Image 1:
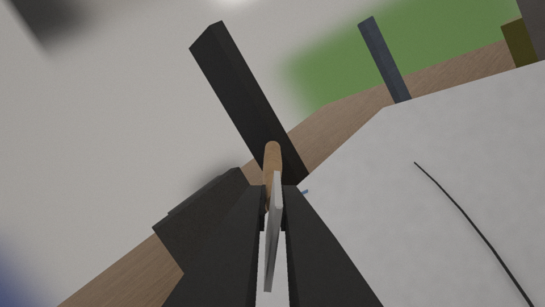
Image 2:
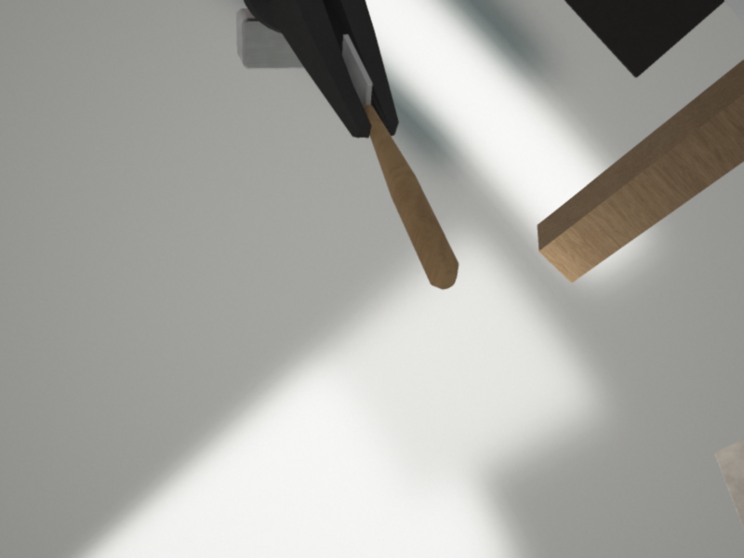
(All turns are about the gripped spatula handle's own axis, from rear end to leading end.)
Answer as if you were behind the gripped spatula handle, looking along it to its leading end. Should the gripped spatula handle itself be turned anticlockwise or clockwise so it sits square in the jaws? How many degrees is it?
7 deg anticlockwise
